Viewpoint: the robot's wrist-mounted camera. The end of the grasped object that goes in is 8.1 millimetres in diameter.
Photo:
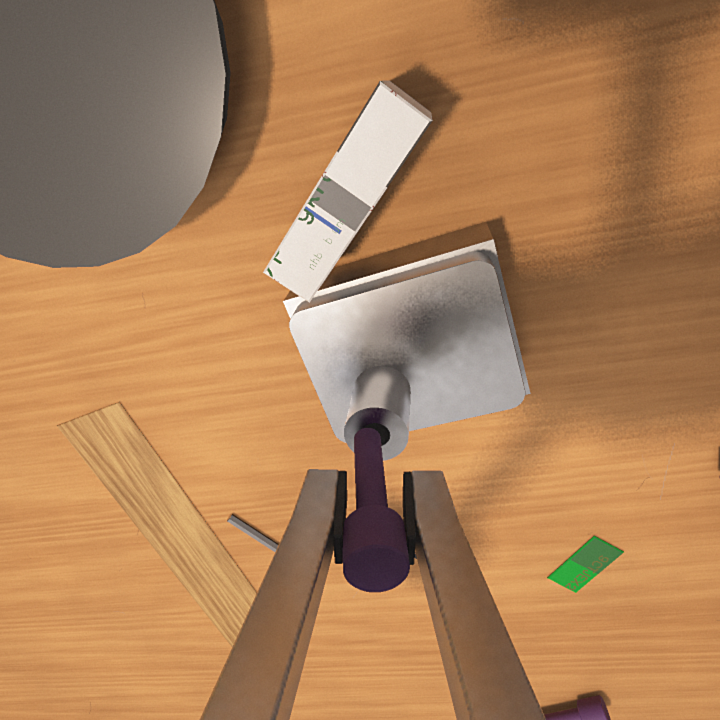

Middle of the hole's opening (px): (376, 434)
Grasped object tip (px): (367, 438)
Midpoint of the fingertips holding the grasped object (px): (374, 483)
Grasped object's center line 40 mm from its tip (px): (374, 539)
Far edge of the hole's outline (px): (374, 446)
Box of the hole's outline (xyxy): [361, 423, 390, 446]
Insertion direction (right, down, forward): [0.10, -0.45, 0.89]
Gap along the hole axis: 1.6 mm
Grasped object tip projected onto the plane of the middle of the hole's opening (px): (367, 435)
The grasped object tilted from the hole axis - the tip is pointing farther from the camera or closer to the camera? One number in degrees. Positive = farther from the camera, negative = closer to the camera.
+1
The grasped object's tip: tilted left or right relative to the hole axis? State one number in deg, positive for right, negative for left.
-8
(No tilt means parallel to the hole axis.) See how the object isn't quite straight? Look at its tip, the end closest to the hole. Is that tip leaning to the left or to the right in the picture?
Left
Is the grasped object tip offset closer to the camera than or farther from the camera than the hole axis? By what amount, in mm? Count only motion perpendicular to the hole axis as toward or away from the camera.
Farther, 0.8 mm
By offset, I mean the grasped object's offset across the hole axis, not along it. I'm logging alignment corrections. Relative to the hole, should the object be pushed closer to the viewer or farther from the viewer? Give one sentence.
It should be pushed closer to the viewer.
